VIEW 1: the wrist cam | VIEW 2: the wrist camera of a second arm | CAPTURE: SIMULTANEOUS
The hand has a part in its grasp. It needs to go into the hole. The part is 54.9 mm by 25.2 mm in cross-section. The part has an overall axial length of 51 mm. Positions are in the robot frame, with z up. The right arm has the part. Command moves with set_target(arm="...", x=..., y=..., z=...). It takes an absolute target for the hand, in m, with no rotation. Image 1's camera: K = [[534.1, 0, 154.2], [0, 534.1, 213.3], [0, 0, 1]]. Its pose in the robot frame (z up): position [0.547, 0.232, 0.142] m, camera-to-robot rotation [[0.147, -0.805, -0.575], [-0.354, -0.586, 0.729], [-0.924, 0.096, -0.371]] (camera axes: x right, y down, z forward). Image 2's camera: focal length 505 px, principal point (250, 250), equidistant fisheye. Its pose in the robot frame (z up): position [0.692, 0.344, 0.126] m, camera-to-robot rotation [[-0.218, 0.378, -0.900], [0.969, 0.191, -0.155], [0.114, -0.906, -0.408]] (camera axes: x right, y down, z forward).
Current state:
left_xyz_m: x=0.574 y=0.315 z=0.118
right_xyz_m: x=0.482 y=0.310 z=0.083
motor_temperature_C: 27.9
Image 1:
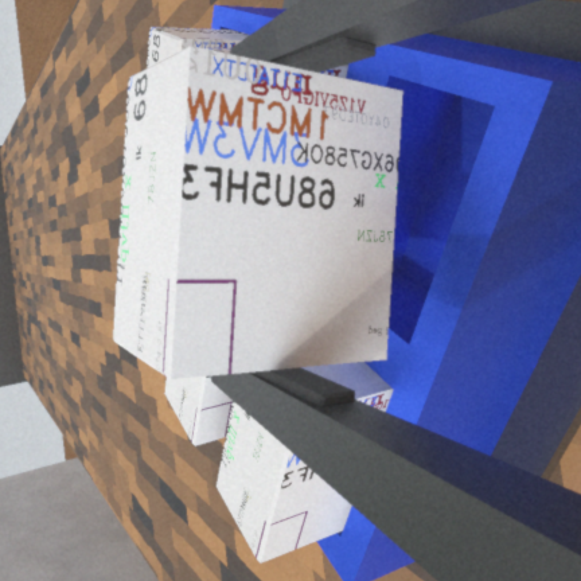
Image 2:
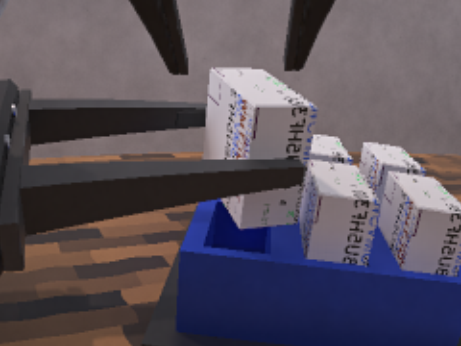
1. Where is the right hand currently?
x=0.482 y=0.310 z=0.083
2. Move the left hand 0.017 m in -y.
set_target(arm="left", x=0.574, y=0.298, z=0.118)
